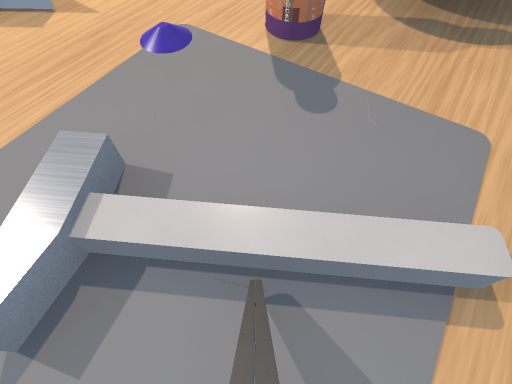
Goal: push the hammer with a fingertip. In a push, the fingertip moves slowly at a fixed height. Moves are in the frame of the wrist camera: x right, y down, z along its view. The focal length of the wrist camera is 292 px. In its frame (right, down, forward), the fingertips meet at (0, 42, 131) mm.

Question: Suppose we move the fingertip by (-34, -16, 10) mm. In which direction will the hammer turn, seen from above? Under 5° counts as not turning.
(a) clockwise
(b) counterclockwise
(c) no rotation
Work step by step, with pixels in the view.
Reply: The push goes from (255, 285) to (185, 245).
In the view, it goes mostly left.
The center of mass is at (87, 214). Projected to the push's height, it's at (92, 218).
The push's line passes above the center of mass.
Pushing left, above the center of mass, turns it counterclockwise.
Answer: b

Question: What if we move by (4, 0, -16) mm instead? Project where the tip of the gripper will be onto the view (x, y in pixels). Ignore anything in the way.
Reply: (266, 298)

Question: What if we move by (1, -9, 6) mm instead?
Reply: (257, 261)
